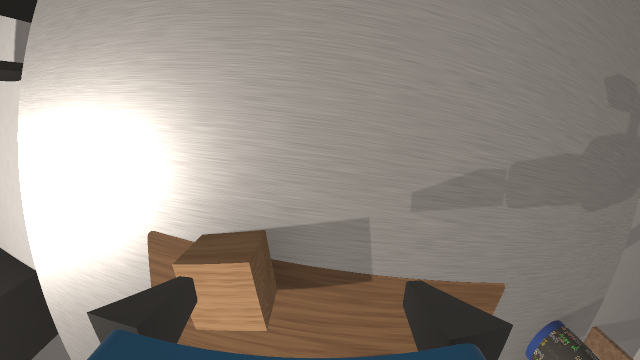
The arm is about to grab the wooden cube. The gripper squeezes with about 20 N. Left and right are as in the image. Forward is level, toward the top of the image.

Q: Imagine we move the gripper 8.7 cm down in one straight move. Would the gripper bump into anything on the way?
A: Yes

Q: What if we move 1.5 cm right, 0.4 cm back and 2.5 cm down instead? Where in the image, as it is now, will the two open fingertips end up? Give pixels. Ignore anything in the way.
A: (238, 273) and (417, 272)

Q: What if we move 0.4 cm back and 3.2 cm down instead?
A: (217, 265) and (388, 267)

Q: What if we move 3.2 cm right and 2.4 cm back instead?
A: (264, 332) and (454, 322)

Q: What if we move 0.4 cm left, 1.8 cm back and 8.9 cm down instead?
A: (238, 247) and (365, 248)
